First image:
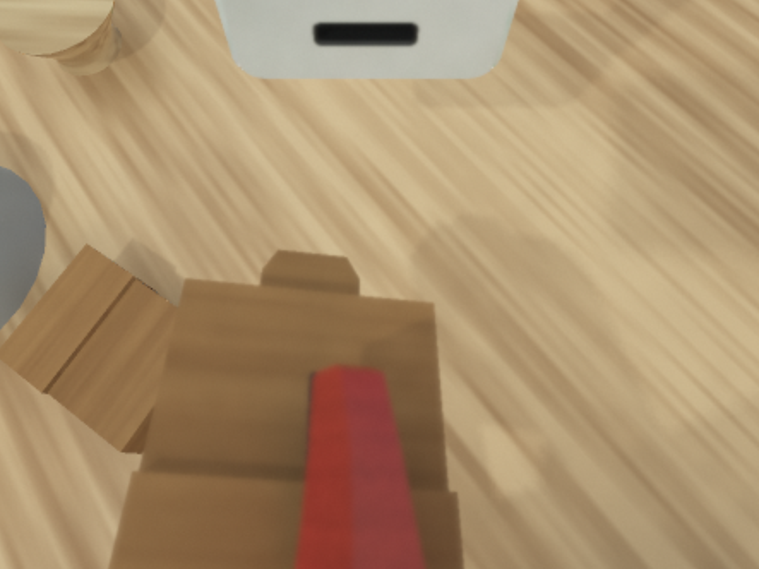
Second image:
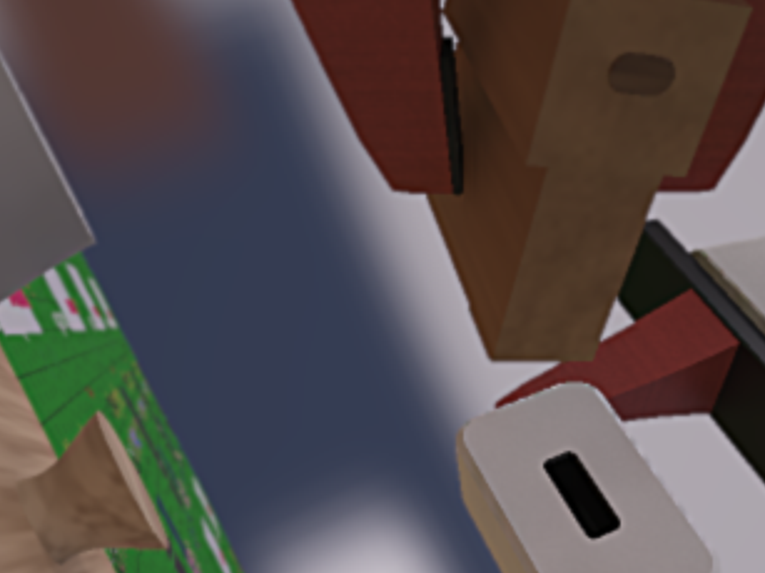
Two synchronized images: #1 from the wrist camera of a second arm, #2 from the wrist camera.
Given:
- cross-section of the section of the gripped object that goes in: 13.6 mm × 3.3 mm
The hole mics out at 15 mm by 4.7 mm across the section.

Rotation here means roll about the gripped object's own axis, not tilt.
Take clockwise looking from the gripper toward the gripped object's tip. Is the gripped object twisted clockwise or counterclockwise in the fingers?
counterclockwise

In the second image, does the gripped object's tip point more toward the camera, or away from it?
away

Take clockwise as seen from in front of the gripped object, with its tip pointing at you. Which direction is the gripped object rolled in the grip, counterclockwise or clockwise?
clockwise

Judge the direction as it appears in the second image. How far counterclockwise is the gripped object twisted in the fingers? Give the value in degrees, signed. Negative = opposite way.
18.5
